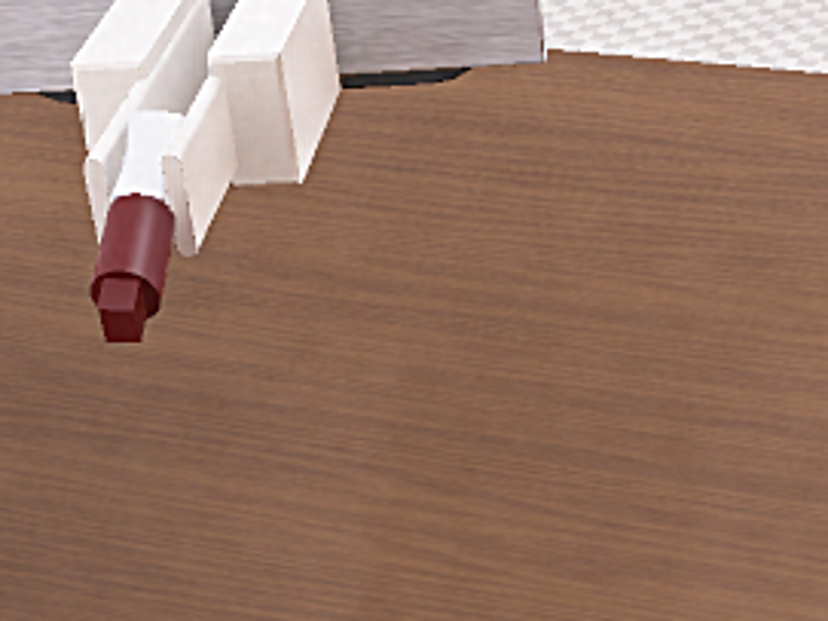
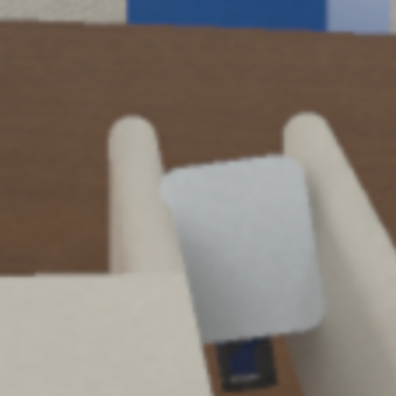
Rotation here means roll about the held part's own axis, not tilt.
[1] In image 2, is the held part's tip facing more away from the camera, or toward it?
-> away
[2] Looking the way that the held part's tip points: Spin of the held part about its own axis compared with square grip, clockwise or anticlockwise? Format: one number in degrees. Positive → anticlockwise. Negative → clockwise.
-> +6
